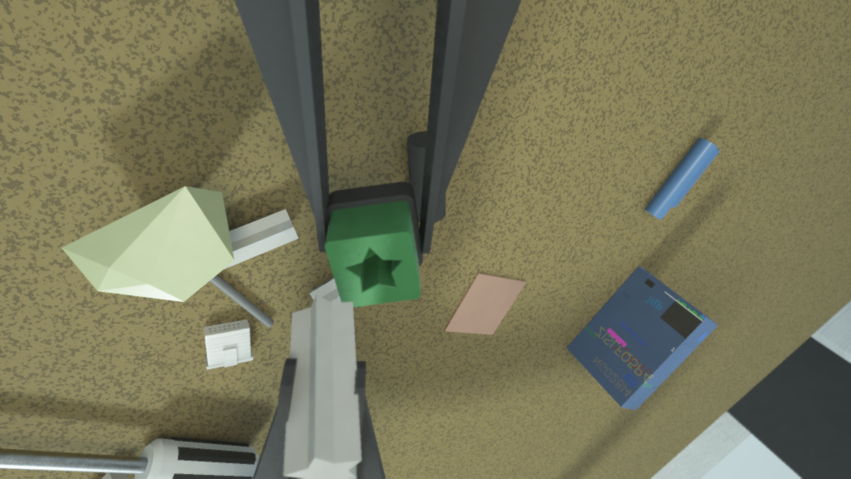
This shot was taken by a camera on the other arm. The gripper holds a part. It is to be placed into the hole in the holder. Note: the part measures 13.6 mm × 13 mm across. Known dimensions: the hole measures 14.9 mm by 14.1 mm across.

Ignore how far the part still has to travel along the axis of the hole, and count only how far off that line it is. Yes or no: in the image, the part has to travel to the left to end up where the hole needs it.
No
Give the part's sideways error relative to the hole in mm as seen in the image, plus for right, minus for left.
-10.9 mm
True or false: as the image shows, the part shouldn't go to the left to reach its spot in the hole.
True
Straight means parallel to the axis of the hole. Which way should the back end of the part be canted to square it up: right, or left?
It should be canted left.
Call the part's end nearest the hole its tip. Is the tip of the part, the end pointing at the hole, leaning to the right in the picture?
No
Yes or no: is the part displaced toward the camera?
Yes
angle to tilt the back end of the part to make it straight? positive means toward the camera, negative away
+9.3°
